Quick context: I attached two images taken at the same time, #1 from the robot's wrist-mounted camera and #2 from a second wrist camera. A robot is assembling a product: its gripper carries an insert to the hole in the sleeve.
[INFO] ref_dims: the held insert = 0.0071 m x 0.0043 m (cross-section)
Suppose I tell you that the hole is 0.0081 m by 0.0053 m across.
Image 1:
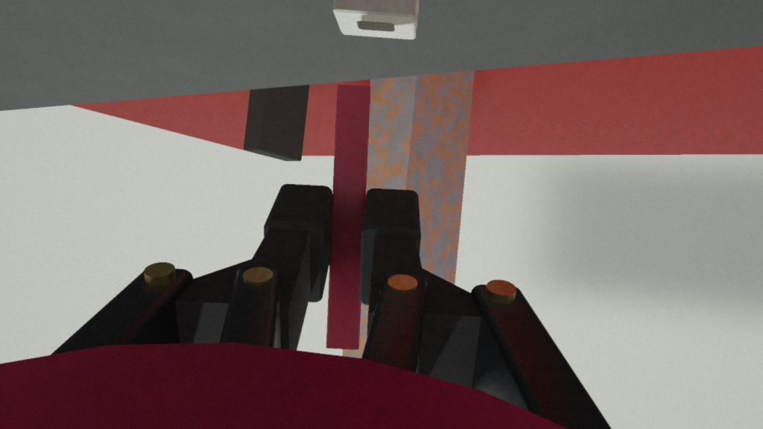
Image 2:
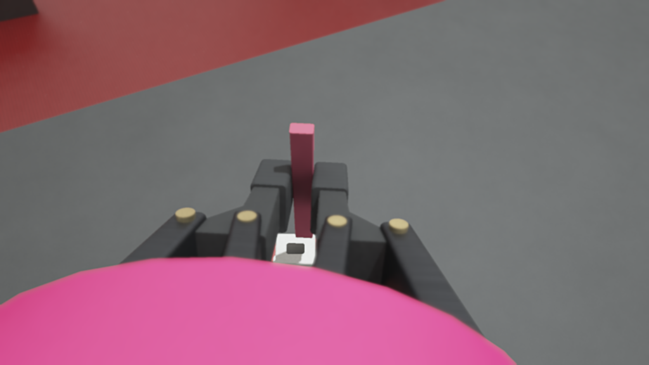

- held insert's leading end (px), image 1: [354, 86]
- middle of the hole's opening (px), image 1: [375, 26]
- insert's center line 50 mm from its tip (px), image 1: [344, 318]
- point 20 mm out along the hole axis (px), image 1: [366, 117]
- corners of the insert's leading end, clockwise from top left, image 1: [336, 84], [370, 86], [370, 89], [338, 87]
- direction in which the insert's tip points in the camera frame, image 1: [0.05, -1.00, -0.03]
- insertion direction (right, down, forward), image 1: [0.10, -0.99, 0.06]
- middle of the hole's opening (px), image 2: [295, 248]
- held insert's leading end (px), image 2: [304, 233]
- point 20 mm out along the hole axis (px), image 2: [296, 225]
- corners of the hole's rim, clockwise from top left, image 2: [286, 242], [304, 242], [304, 254], [285, 254]
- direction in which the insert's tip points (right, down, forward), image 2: [-0.03, 0.66, 0.75]
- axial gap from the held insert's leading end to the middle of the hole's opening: 14 mm
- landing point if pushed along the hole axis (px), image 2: [303, 248]
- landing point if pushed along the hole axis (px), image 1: [360, 25]
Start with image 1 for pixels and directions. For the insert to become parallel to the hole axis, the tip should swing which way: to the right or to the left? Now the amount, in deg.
right, 3.4 deg
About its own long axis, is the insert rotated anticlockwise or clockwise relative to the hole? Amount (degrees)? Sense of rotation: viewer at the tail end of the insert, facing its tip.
clockwise, 4.1 deg
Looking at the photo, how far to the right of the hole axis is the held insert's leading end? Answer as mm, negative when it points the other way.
-3
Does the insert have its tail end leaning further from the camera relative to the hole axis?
yes
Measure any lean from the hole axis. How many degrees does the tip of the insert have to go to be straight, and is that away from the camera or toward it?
5.2°, away from the camera
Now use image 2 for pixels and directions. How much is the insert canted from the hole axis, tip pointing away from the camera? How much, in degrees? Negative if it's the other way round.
-5.5
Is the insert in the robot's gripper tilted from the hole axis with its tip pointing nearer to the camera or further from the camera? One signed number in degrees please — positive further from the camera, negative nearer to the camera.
-5.5
